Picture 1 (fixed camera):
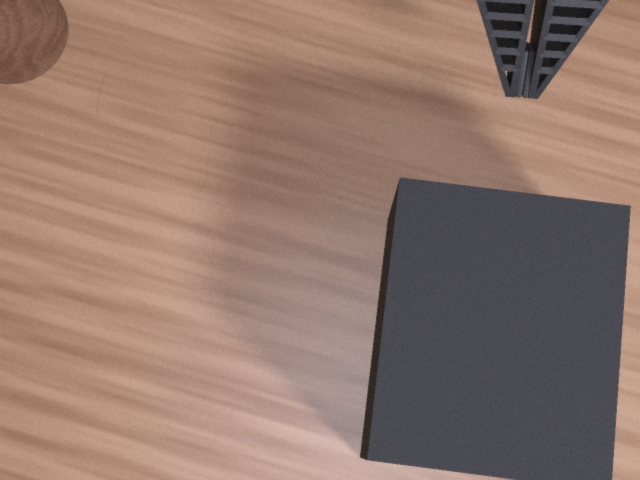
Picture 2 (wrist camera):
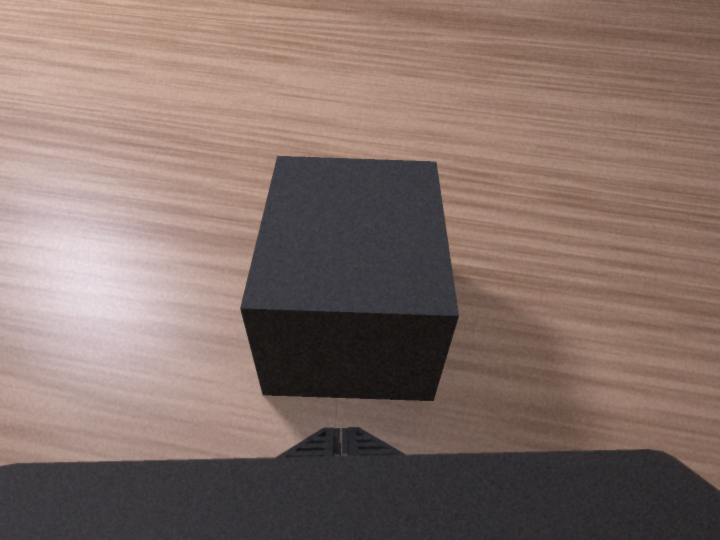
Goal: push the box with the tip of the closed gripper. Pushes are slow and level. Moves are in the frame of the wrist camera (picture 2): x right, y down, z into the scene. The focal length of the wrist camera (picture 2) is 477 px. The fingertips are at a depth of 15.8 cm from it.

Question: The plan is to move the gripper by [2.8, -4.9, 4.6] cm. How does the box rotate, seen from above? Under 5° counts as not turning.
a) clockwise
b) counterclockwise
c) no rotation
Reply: b

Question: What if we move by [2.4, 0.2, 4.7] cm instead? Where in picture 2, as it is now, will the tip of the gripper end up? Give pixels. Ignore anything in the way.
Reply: [400, 407]

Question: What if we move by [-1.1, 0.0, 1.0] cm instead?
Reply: [309, 432]

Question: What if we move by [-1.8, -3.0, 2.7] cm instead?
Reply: [296, 340]

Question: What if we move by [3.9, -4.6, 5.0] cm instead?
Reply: [434, 296]
